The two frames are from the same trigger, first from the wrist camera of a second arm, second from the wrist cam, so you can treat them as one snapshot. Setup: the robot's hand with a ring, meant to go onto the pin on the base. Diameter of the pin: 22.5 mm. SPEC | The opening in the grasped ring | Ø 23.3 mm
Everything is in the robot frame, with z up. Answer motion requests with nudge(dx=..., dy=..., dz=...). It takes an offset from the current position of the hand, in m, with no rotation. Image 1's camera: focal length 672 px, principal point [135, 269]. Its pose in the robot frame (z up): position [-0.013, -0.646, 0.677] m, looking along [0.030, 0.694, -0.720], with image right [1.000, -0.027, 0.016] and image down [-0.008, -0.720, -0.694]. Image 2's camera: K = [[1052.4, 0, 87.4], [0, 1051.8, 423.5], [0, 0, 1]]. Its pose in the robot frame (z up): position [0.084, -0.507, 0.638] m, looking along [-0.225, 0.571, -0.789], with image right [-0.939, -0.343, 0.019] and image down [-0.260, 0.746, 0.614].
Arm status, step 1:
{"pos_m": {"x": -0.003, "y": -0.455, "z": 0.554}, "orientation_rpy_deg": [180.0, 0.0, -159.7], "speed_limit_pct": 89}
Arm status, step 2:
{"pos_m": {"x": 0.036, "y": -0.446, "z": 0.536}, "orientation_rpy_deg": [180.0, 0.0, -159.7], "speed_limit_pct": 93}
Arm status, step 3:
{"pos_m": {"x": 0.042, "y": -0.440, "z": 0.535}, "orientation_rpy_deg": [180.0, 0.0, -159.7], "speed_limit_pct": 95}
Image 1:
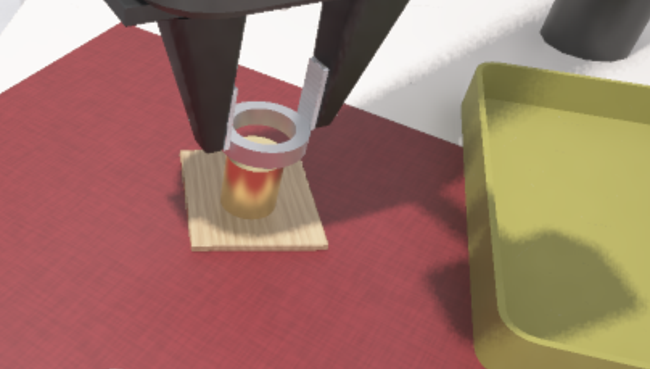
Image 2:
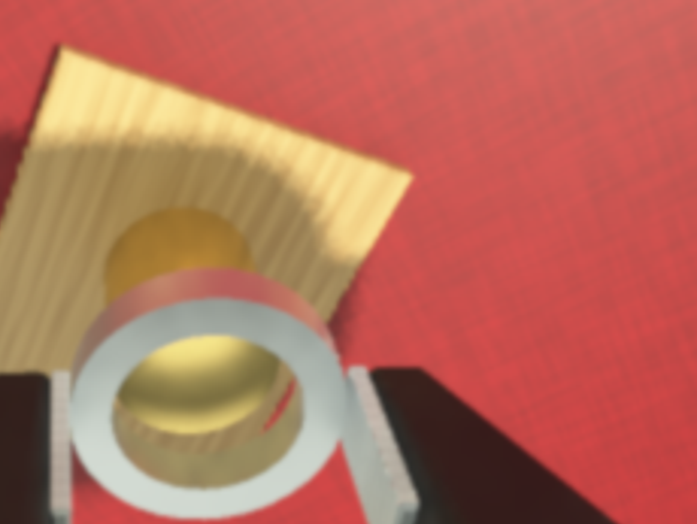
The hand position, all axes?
{"x": 0.042, "y": -0.440, "z": 0.535}
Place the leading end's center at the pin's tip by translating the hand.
nudge(dx=0.000, dy=0.002, dz=-0.007)
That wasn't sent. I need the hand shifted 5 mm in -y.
nudge(dx=0.000, dy=-0.005, dz=0.000)
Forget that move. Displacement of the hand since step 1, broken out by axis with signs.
{"x": 0.045, "y": 0.015, "z": -0.019}
